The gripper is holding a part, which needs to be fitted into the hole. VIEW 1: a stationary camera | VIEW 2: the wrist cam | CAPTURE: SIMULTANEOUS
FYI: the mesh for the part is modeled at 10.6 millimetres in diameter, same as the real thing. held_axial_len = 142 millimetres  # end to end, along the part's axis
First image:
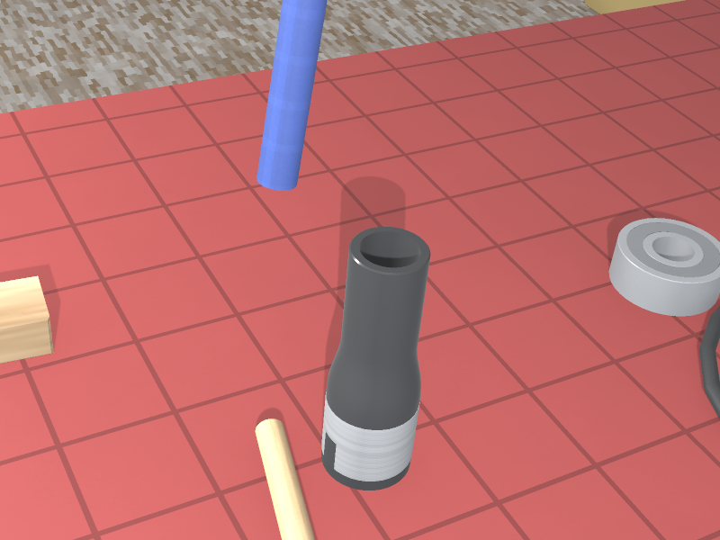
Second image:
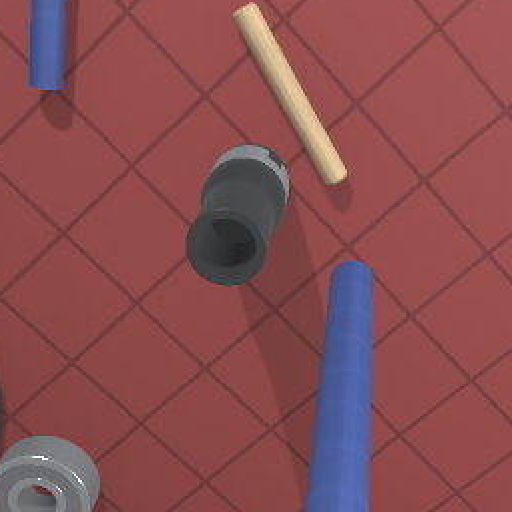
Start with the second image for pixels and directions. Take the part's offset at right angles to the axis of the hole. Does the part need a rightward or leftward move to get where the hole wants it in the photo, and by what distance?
Leftward, 32.7 mm
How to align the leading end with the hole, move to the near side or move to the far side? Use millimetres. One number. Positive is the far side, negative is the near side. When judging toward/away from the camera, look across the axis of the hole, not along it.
-0.3
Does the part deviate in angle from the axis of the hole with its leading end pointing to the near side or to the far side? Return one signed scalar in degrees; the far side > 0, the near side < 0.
-10
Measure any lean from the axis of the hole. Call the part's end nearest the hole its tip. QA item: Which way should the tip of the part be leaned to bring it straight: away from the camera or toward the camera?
The tip should be leaned 10° away from the camera.
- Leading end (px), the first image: (276, 181)
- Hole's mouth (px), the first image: (390, 249)
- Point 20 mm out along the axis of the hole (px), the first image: (397, 183)
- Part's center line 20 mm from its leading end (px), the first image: (288, 109)
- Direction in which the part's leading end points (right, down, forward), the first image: [-0.17, 0.86, 0.47]
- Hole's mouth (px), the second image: (226, 248)
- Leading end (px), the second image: (351, 278)
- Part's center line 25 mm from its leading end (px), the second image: (347, 332)
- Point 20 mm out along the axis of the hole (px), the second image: (216, 273)
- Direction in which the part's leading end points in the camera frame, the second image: [0.06, -0.50, 0.86]
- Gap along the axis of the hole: 10.3 mm
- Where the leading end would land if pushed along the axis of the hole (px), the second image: (350, 265)
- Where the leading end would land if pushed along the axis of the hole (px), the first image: (275, 214)
